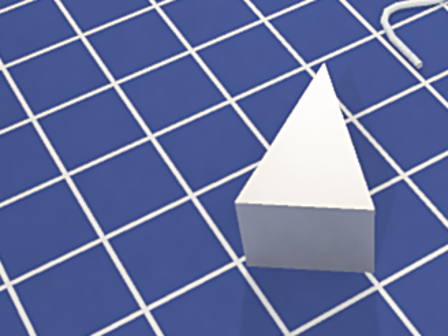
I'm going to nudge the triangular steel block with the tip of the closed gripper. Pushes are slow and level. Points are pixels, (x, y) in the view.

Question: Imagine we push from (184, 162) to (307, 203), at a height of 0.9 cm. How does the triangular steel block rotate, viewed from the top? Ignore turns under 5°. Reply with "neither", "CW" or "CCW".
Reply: neither
